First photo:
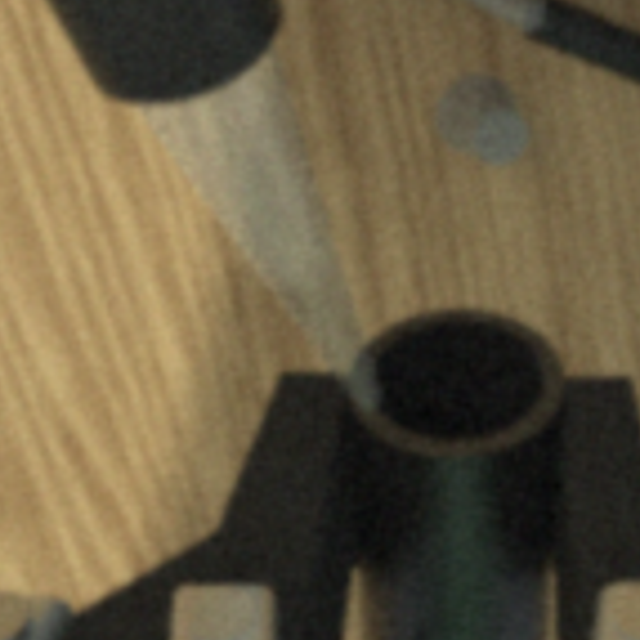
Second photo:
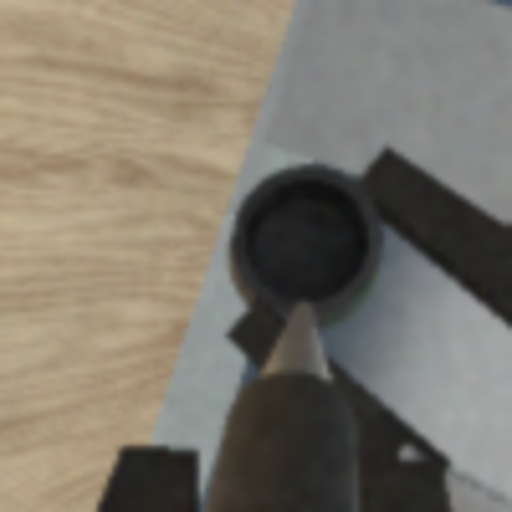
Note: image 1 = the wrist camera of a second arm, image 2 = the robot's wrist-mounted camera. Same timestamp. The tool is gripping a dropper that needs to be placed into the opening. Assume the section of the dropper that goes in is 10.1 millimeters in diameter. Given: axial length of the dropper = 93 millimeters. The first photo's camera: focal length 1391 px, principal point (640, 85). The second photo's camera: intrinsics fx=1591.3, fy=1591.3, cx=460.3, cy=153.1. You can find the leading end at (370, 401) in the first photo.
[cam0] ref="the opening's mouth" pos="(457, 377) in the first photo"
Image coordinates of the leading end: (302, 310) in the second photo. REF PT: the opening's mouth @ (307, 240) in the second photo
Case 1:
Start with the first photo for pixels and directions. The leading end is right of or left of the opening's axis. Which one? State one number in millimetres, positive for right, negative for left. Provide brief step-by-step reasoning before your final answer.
Leading end at (370, 401), opening at (457, 377)
Gap along the axis ≈ 2.1 mm
Pushed straight in, it lands at (370, 419)
Its miss has a component of 87.5 px left
Scale that way ≈ 11.74 px/mm
Offset = 87.5 / 11.74 = 7.5 mm
Answer: -7.5

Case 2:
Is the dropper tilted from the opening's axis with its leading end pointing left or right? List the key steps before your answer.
Leading end at (370, 401)
30 mm back along its center line: (242, 146)
If it were straight, that would be at (358, 94)
The difference has a component of 113.9 px left
At about 14.39 px/mm, that's 113.9 / 14.39 = 7.9 mm
Its back end leans asin(7.9 / 30) = 15° that way, so its leading end points right
Answer: right

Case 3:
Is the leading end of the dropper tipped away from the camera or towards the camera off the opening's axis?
away

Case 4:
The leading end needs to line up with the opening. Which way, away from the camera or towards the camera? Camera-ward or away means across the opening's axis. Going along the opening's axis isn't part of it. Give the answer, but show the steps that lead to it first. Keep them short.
Leading end at (370, 401), opening at (457, 377)
Gap along the axis ≈ 2.1 mm
Pushed straight in, it lands at (370, 419)
Its miss has a component of 37.2 px towards the camera
Scale that way ≈ 8.12 px/mm
Offset = 37.2 / 8.12 = 4.6 mm
Answer: away
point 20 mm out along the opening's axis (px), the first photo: (458, 191)
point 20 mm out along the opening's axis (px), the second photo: (308, 232)
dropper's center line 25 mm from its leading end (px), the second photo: (295, 380)
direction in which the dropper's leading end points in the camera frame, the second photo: [-0.07, -0.20, 0.98]
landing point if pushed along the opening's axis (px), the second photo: (302, 310)
